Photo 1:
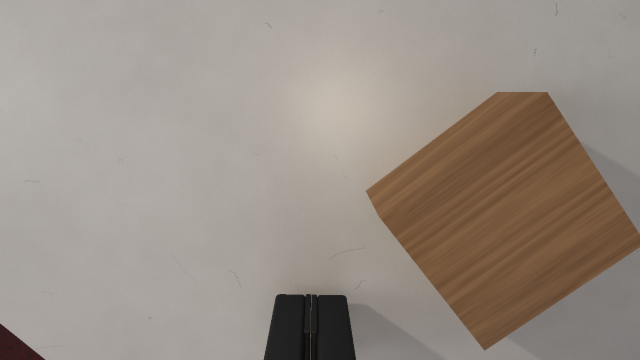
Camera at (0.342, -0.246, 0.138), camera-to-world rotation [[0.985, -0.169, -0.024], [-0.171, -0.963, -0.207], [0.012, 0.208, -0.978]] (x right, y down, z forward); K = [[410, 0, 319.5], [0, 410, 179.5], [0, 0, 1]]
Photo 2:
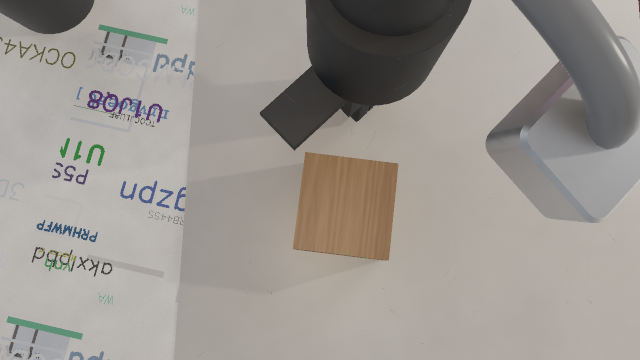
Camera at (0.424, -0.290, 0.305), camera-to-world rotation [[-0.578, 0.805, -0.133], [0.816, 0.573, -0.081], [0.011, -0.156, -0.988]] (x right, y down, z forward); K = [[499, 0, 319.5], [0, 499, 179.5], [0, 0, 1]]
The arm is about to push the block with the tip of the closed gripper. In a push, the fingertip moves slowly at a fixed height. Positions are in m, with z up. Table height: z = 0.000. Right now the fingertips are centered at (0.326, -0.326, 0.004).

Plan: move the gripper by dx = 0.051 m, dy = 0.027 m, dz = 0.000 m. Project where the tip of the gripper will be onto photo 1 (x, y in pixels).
(443, 228)

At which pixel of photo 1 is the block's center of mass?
(490, 214)

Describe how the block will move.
It slides along with almost no turn.
